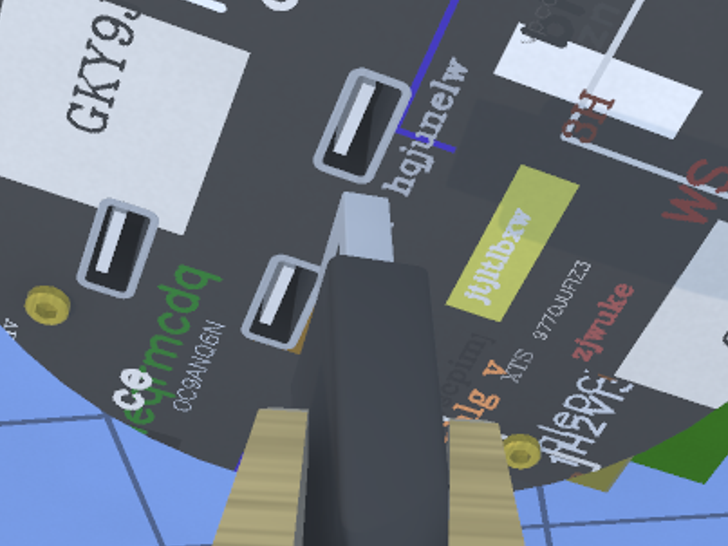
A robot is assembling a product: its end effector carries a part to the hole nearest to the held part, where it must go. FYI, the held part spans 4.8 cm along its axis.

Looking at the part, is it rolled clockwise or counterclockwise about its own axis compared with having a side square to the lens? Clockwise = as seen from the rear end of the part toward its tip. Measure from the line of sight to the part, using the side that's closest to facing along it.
Clockwise
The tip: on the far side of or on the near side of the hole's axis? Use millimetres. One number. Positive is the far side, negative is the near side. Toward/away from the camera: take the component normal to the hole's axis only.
-2
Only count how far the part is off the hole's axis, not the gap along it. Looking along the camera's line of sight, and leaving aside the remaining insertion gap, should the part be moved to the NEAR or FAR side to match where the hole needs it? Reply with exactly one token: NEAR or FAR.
FAR
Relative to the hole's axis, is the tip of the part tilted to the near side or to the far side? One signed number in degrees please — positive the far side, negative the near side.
-1.2
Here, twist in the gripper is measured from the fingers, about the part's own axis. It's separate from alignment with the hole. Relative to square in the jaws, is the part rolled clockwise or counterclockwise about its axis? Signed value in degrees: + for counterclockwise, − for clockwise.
-11.6
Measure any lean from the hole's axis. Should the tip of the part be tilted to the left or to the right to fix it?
The tip should be tilted to the right.
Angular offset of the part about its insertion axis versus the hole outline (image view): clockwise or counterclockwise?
counterclockwise
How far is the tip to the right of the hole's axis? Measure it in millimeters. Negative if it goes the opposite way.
1
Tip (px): [351, 239]
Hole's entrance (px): [361, 127]
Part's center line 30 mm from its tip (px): [366, 477]
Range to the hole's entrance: 18.9 cm
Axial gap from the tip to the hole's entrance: 20 mm
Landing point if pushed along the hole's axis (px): [368, 111]
